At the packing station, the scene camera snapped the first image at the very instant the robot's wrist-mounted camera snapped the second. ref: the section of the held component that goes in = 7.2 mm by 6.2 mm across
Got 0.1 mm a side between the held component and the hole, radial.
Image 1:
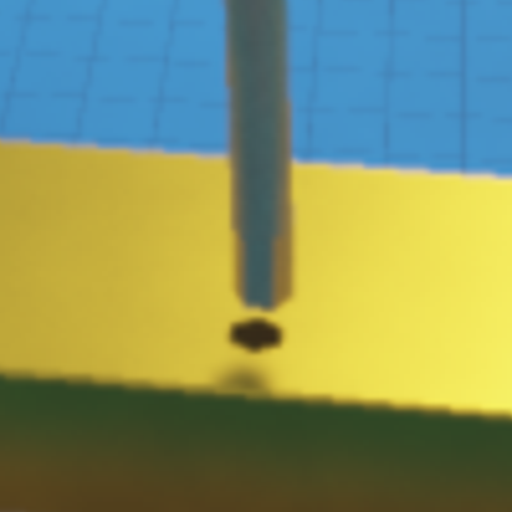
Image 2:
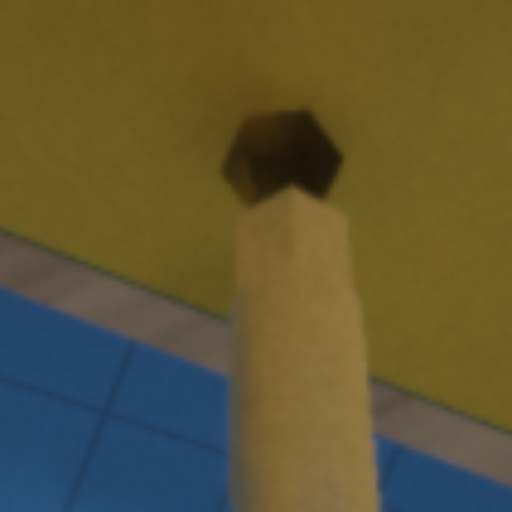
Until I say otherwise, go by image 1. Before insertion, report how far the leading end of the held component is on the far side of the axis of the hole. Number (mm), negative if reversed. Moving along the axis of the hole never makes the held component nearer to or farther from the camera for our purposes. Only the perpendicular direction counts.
-1.7
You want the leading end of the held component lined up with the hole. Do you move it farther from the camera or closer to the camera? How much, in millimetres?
Farther, 1.7 mm
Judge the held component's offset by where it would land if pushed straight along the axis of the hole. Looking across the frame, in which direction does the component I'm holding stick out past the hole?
To the right.
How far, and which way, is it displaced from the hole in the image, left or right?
0.9 mm right
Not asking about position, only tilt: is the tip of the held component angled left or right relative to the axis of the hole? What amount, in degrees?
Right, 2 degrees
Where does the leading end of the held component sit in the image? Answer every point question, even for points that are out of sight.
(264, 297)
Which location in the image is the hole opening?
(256, 334)
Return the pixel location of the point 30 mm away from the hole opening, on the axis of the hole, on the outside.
(260, 109)
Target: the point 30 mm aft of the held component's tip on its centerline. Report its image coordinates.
(257, 68)
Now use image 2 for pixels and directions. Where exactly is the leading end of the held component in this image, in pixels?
(292, 242)
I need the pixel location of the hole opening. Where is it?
(282, 165)
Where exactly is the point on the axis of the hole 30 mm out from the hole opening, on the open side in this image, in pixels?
(314, 414)
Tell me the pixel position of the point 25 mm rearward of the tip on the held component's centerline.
(302, 452)
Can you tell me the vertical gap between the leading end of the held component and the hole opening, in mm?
6.3 mm
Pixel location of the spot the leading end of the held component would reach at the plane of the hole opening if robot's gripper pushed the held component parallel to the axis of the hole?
(286, 196)
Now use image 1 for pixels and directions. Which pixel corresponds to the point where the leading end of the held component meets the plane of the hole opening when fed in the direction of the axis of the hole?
(263, 344)
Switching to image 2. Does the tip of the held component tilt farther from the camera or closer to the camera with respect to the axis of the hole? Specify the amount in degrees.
Farther, 1 degree
